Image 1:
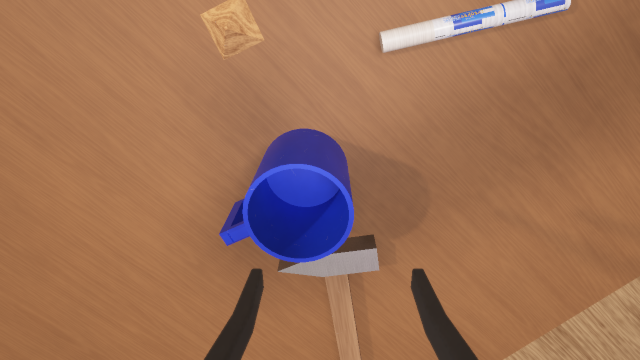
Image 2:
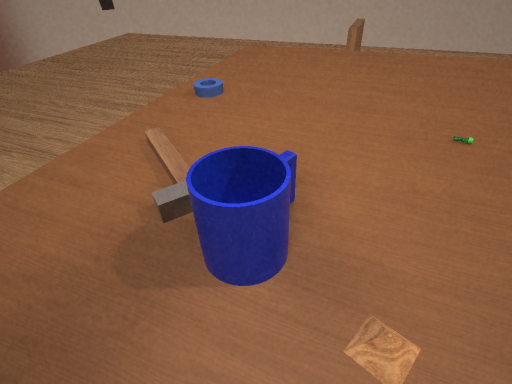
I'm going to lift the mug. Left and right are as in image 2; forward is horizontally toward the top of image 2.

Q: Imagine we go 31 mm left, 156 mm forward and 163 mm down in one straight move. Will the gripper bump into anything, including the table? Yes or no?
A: No
